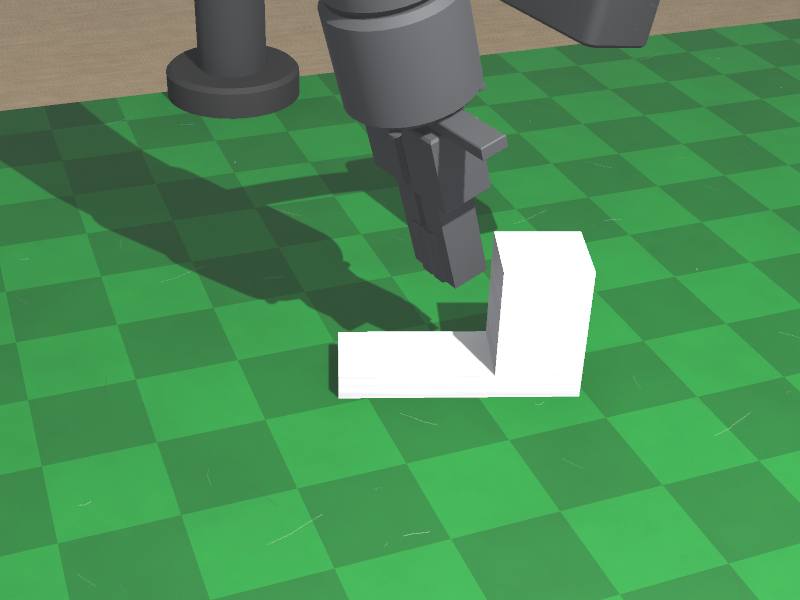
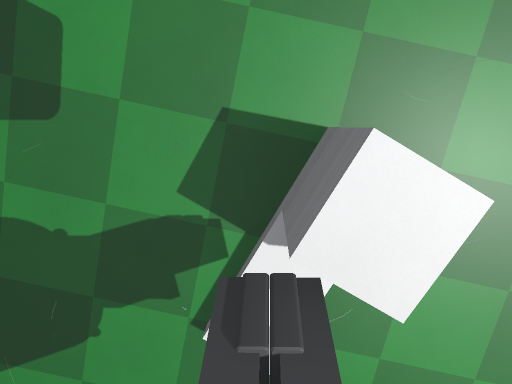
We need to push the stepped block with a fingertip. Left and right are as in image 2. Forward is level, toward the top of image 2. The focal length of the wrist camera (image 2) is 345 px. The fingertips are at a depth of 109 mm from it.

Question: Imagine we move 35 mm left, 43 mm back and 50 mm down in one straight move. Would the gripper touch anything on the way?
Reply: Yes

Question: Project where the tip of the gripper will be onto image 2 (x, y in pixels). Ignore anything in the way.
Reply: [195, 328]

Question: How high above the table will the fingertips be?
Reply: 1 mm

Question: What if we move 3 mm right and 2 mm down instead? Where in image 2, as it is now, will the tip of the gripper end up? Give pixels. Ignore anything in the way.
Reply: [278, 295]

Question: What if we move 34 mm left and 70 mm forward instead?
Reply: [150, 63]
